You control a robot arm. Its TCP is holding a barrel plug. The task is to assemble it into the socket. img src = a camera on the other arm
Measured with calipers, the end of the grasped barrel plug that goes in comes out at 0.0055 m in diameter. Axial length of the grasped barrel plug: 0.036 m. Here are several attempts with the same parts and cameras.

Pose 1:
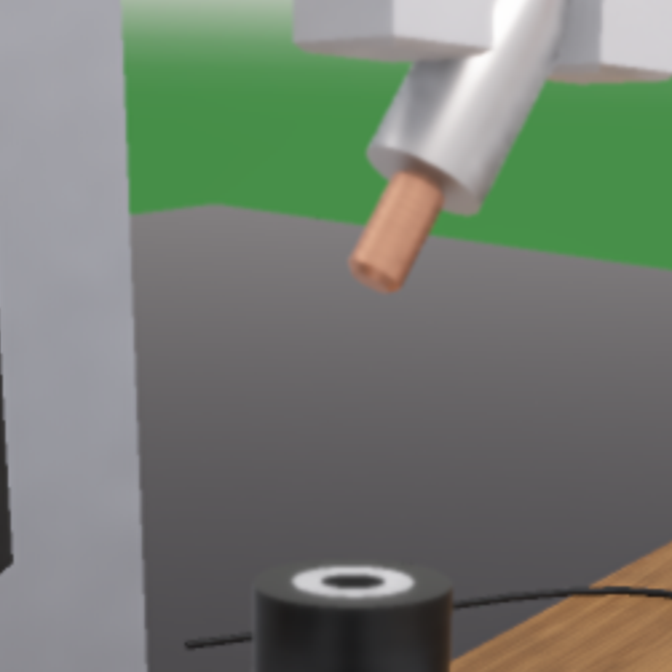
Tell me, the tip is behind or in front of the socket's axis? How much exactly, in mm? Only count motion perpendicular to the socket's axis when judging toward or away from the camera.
3 mm behind
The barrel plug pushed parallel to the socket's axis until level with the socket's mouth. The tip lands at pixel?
(365, 573)
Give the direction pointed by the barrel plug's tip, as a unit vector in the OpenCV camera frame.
[-0.44, 0.89, -0.15]

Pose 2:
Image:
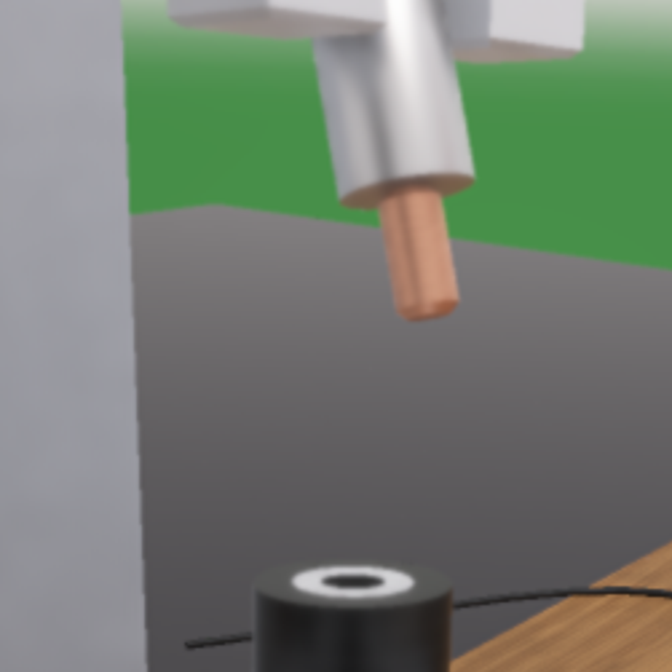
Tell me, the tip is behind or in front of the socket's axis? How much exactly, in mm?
8 mm in front
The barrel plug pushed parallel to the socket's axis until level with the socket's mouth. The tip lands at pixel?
(422, 603)
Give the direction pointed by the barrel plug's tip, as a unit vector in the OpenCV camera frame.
[0.17, 0.98, -0.03]

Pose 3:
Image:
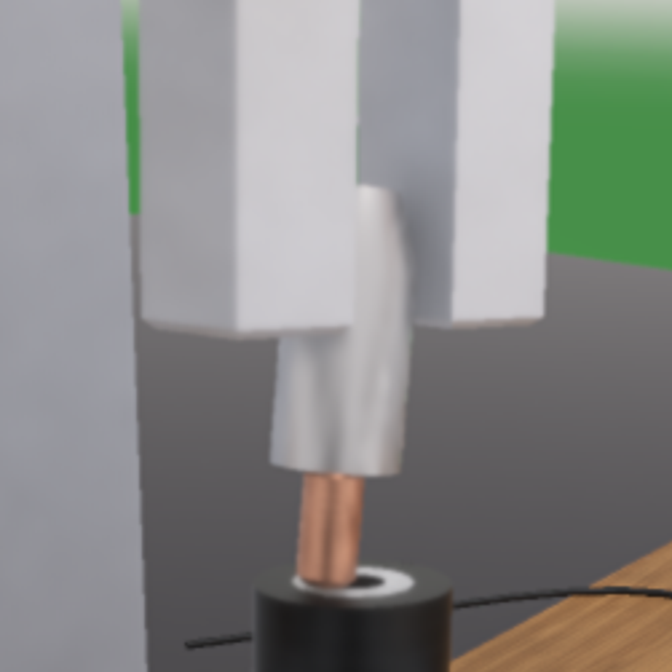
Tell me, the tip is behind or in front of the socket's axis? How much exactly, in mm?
3 mm in front
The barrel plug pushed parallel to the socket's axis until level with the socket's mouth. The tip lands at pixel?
(325, 588)
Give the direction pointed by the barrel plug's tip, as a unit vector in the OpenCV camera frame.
[-0.09, 0.99, 0.10]

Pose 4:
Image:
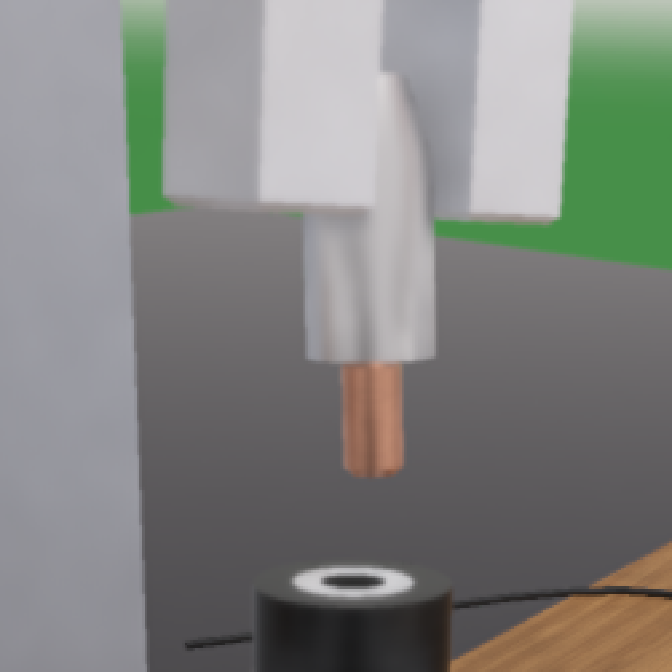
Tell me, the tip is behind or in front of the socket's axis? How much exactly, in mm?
1 mm behind
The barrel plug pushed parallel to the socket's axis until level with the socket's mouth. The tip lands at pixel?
(371, 578)
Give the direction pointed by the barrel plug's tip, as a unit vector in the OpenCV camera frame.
[0.01, 0.98, 0.18]

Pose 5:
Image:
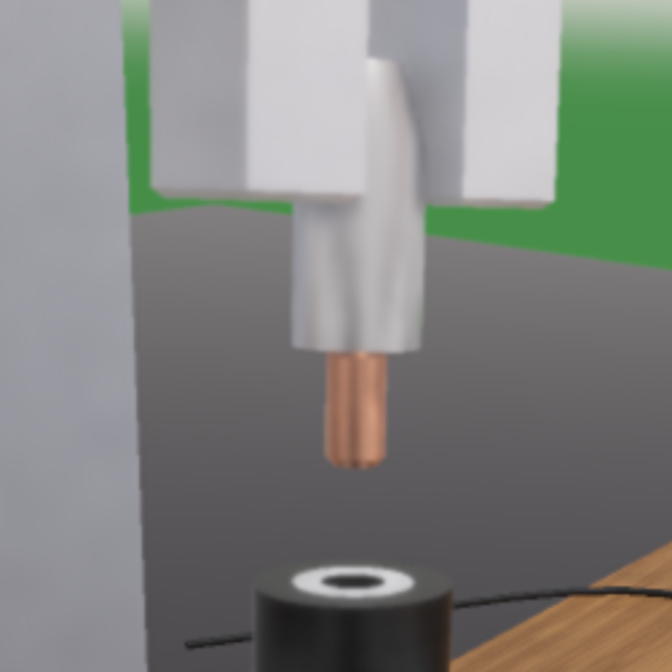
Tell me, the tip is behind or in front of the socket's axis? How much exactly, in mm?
0 mm
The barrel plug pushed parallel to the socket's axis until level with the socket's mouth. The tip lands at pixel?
(353, 581)
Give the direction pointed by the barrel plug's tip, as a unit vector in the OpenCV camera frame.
[-0.03, 0.98, 0.18]

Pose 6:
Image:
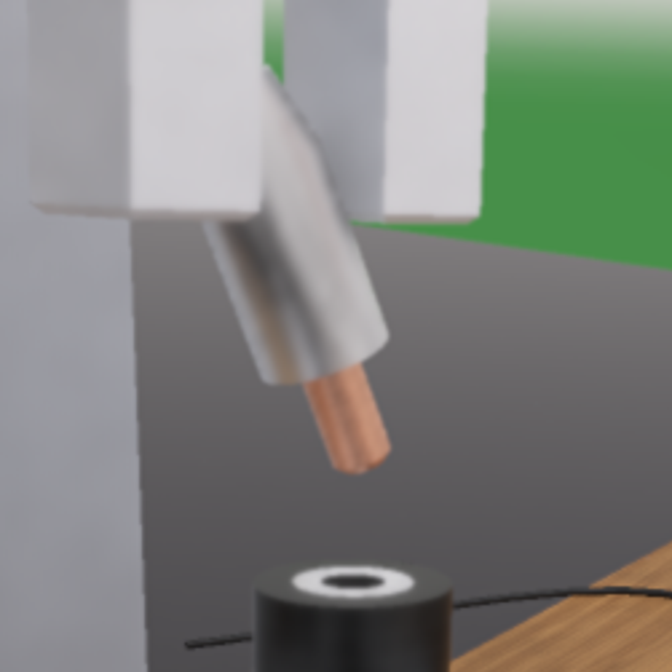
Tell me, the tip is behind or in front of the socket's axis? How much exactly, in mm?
1 mm in front
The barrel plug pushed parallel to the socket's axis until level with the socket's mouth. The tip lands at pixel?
(362, 585)
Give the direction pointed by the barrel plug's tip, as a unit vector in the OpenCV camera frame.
[0.29, 0.87, 0.39]

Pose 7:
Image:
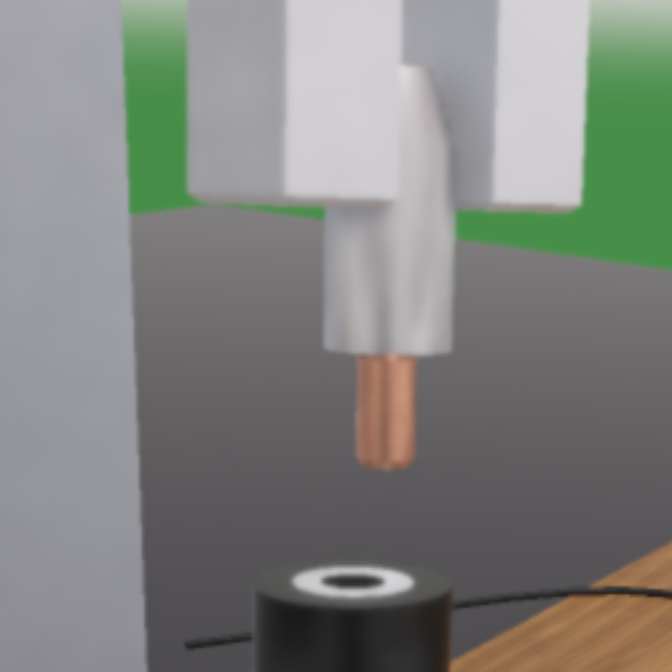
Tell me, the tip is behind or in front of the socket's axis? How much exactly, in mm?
2 mm behind
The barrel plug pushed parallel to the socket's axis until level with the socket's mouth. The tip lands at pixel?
(383, 578)
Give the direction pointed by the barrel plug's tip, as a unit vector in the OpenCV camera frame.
[-0.03, 0.98, 0.18]

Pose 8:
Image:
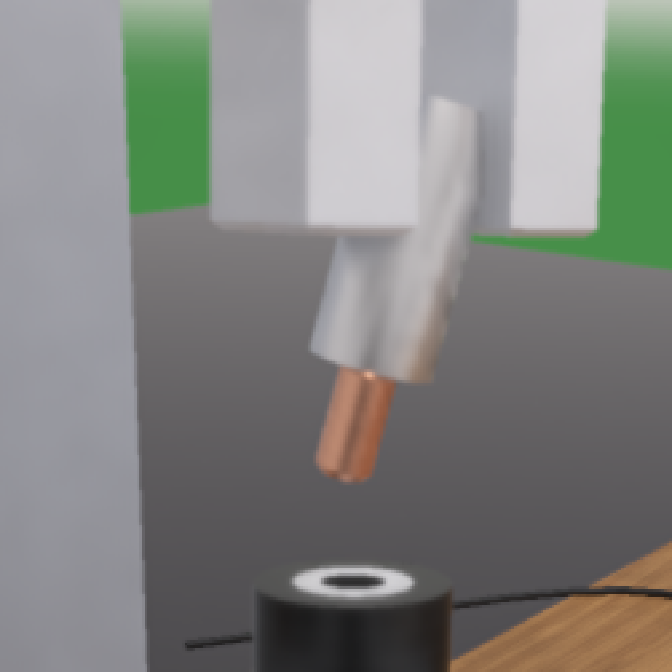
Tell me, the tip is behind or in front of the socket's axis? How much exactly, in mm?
4 mm behind
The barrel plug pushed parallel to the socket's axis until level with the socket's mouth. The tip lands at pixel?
(339, 571)
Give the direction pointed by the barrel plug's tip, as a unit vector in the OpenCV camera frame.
[-0.27, 0.95, 0.18]
